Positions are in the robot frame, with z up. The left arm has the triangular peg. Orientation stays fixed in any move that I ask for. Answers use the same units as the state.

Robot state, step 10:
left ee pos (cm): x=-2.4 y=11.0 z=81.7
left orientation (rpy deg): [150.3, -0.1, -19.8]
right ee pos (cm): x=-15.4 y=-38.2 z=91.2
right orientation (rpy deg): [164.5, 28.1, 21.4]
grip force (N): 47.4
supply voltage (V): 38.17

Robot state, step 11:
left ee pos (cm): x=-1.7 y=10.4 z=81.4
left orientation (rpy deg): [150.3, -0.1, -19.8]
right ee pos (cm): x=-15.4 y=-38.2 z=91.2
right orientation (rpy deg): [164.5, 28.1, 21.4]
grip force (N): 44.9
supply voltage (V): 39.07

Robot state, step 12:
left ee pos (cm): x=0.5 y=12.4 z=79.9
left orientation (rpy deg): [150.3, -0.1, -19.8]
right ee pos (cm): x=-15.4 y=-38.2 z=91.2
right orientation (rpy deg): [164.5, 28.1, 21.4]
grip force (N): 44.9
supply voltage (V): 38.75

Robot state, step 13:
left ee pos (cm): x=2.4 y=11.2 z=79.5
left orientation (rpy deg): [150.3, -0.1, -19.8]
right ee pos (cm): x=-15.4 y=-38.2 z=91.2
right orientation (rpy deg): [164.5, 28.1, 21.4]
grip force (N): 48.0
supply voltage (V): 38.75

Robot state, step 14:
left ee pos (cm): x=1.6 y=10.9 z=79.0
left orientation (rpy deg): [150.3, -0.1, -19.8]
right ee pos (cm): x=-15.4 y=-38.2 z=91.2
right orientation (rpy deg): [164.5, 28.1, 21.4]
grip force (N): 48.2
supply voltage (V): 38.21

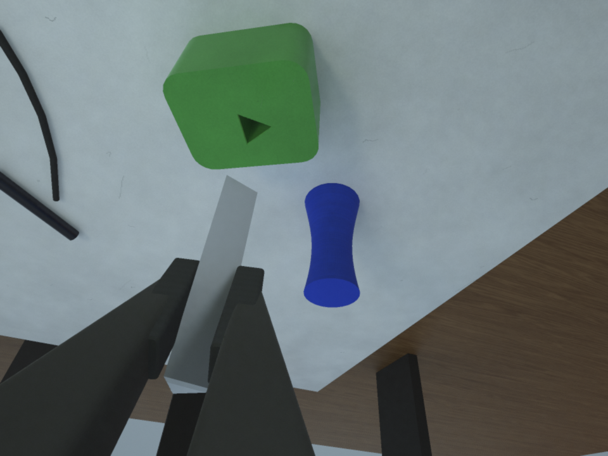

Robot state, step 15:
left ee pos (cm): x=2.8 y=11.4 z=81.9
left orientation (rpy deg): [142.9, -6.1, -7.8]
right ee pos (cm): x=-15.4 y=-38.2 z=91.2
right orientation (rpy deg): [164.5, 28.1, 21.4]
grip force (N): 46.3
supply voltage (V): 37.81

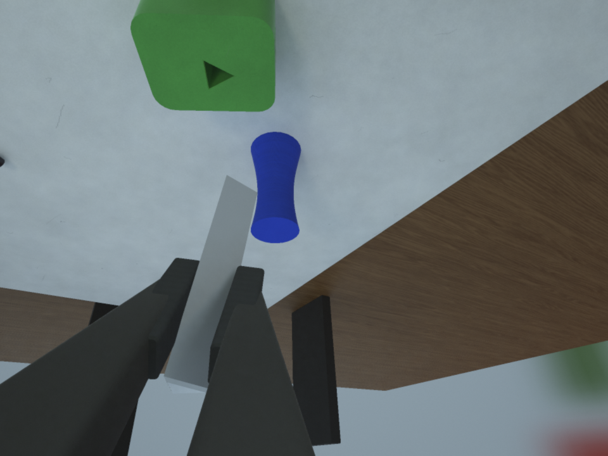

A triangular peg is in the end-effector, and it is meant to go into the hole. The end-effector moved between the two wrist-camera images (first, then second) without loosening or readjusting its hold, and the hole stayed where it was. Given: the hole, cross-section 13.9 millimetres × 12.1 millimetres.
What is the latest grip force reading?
46.3 N

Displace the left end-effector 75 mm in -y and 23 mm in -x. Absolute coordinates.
x=0.5 y=3.9 z=81.9
